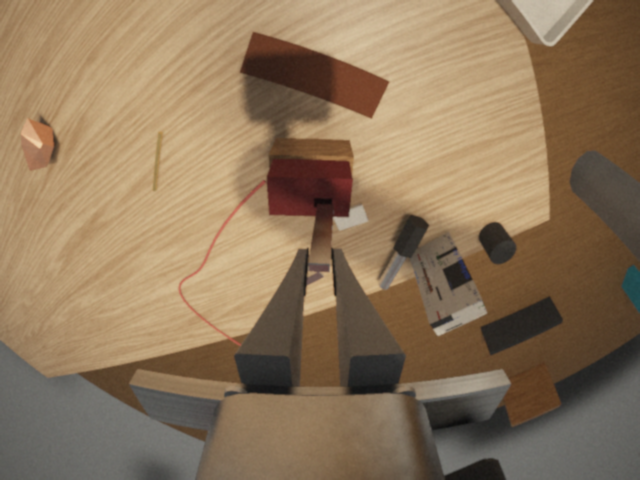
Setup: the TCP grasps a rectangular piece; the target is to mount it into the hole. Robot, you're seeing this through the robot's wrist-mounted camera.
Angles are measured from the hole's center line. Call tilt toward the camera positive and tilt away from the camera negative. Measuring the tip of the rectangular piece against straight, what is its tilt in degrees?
-2.1°
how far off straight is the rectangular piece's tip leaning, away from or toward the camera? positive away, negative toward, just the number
+2.1°
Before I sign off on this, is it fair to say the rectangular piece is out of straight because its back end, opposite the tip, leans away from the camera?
No
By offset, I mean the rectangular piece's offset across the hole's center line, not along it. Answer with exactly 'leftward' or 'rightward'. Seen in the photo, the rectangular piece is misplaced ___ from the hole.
rightward
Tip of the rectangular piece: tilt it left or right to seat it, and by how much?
Left by 3.6°
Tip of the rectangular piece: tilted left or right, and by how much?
Right by 3.6°
